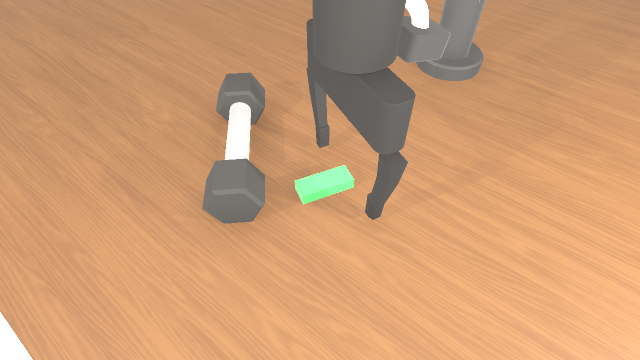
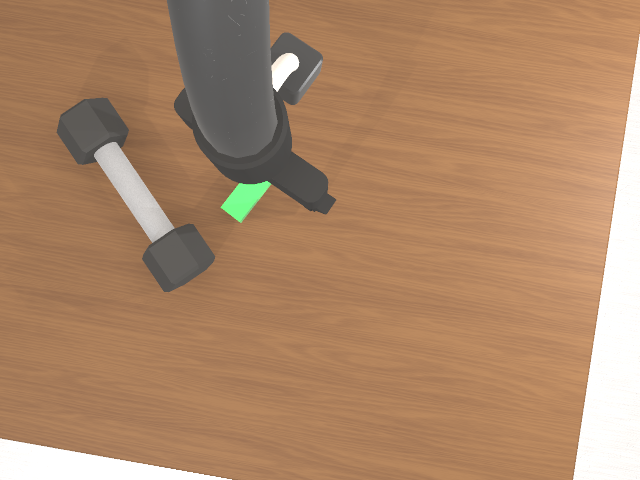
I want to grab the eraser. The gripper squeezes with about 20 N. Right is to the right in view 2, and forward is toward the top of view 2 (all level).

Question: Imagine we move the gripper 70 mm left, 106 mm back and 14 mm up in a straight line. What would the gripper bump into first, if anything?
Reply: The dumbbell
